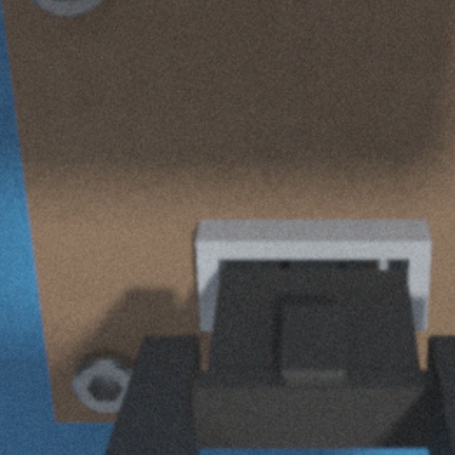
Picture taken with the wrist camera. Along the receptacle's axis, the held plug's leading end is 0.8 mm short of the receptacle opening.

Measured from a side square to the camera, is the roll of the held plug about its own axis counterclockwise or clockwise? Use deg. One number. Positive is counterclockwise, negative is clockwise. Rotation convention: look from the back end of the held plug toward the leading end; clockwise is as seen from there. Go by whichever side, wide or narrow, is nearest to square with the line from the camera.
0

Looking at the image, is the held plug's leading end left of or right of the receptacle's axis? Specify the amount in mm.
0 mm

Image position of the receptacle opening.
[313, 286]

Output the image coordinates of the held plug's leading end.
[313, 292]

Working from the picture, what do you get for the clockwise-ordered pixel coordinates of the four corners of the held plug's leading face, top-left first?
[220, 267], [406, 267], [404, 316], [223, 316]

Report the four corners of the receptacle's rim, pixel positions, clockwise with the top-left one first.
[217, 258], [409, 258], [407, 314], [220, 314]

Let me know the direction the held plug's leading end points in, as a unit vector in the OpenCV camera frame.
[0.00, -0.42, 0.91]

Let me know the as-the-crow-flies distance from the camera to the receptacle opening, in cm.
9.3 cm

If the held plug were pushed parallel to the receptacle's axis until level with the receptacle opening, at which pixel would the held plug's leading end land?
[313, 286]
